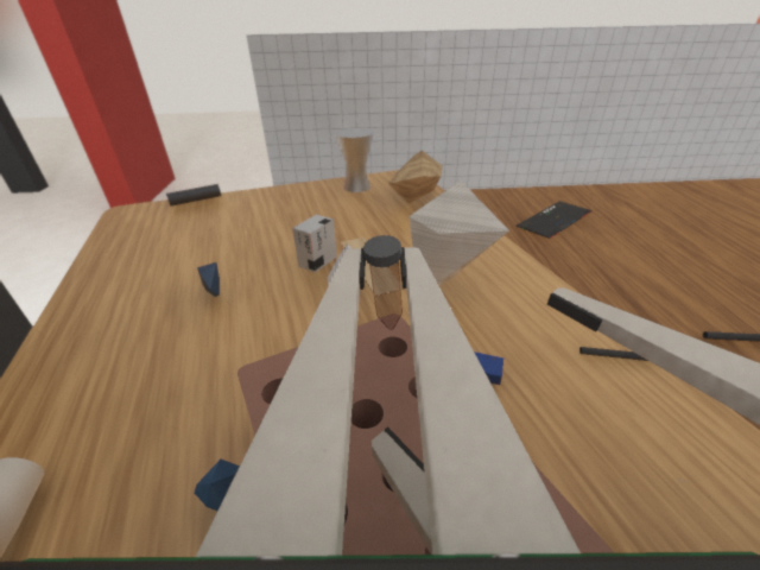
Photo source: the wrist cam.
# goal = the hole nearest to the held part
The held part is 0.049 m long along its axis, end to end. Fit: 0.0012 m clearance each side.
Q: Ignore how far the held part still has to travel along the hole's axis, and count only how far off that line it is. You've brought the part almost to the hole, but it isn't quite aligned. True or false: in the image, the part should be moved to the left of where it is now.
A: False

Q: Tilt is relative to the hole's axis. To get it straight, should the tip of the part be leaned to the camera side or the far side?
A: Lean it 7° to the camera side.

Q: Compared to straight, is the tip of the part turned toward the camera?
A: No

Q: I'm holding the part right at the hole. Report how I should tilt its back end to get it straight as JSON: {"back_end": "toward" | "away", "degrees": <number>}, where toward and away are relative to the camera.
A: {"back_end": "away", "degrees": 7}

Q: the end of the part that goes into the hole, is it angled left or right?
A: right

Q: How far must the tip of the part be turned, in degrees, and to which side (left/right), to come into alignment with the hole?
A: 4 degrees, left
